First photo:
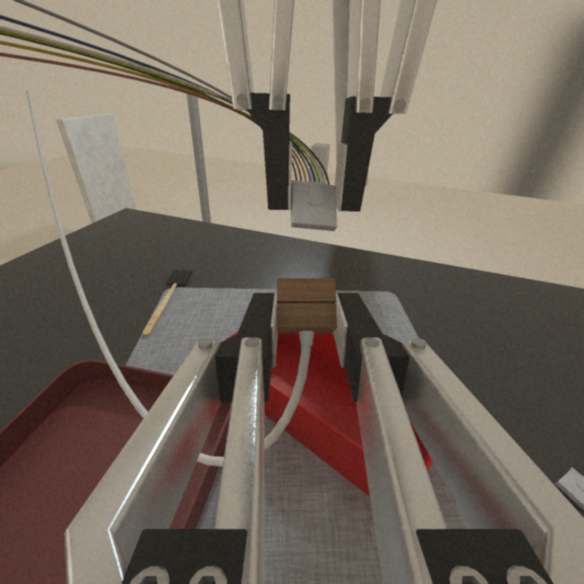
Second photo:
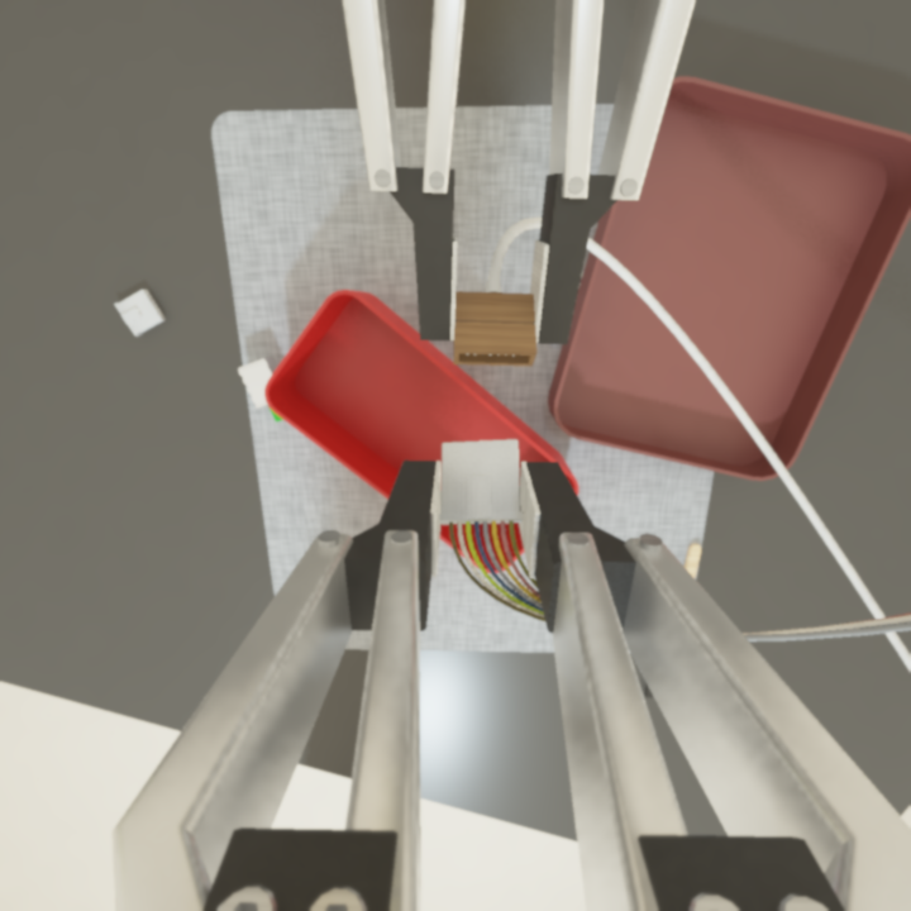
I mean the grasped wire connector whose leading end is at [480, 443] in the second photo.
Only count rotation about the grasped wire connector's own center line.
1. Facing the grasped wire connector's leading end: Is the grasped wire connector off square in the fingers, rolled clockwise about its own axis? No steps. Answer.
yes
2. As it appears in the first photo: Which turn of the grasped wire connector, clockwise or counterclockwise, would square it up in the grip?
counterclockwise
